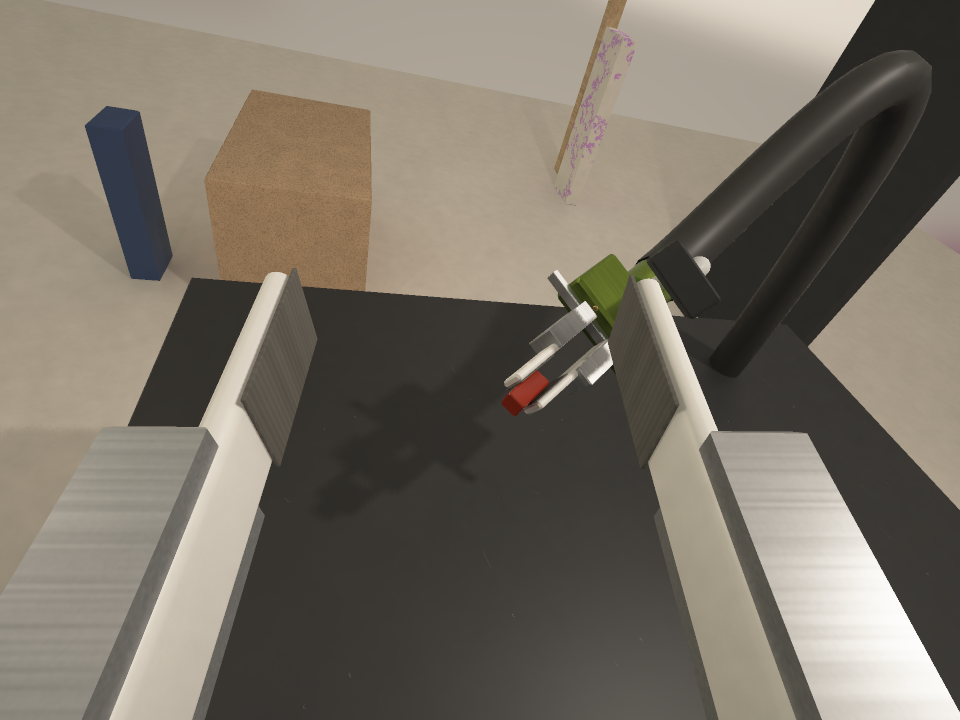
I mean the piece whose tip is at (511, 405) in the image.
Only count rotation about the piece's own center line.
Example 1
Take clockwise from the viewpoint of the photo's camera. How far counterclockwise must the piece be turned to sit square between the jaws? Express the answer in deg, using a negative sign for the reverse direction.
-12
